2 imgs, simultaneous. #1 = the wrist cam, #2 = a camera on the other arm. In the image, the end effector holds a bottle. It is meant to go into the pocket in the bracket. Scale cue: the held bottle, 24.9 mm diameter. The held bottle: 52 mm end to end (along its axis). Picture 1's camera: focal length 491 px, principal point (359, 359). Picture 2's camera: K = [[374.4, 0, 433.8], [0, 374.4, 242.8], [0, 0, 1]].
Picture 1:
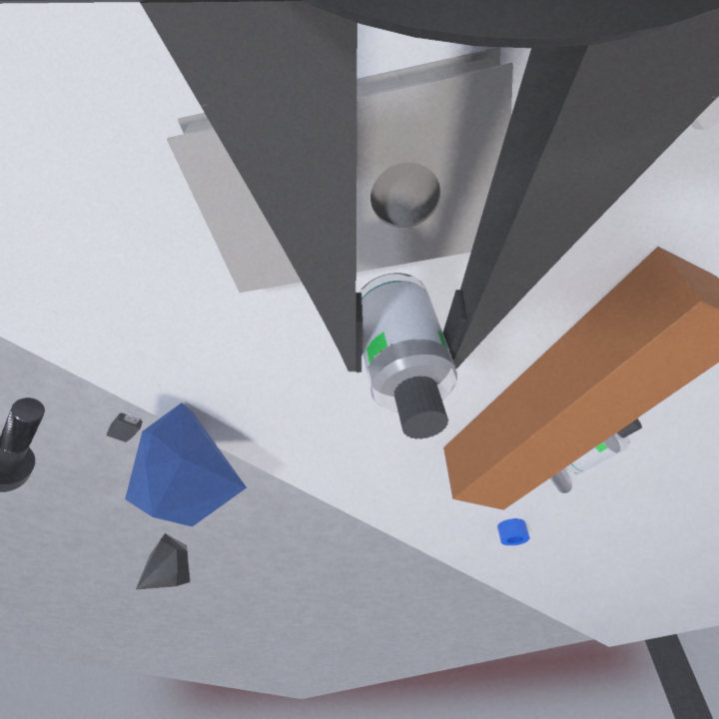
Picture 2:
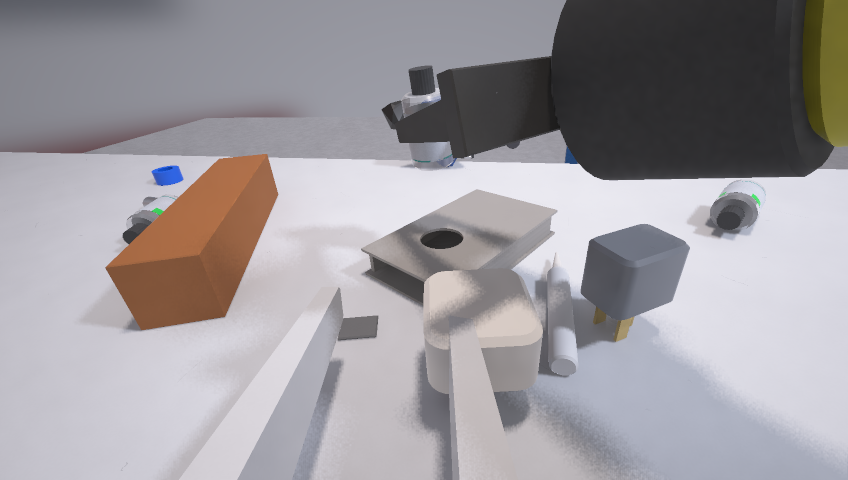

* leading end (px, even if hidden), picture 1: (390, 299)
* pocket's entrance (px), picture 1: (405, 196)
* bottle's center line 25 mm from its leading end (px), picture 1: (405, 353)
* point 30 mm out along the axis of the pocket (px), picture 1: (414, 243)
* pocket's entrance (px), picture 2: (441, 238)
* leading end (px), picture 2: (433, 163)
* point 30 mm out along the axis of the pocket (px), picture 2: (439, 191)
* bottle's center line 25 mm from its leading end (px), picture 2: (427, 120)
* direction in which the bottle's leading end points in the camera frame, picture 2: [0.13, 0.83, 0.54]
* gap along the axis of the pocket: 40 mm
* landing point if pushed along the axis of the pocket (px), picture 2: (437, 225)
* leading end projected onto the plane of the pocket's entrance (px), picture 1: (382, 232)
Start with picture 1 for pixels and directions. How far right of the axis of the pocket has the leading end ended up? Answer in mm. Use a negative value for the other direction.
-11
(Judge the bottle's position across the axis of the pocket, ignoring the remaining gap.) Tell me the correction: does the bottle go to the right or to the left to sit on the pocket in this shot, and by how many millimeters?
To the right, 11 millimeters
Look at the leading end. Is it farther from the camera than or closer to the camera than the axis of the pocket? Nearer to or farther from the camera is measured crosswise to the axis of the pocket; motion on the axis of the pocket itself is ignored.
farther
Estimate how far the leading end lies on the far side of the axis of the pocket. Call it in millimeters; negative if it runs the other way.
13
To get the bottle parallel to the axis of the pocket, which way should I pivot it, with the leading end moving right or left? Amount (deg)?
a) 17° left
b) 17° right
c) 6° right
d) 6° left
c
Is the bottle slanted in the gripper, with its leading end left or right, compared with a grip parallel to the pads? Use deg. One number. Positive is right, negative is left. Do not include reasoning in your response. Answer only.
-6
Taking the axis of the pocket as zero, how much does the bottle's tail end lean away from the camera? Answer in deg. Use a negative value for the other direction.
1
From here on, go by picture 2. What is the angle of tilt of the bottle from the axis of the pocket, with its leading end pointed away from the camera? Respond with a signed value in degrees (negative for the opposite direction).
3
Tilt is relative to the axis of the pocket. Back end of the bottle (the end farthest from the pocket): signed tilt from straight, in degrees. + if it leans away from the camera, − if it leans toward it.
-3°
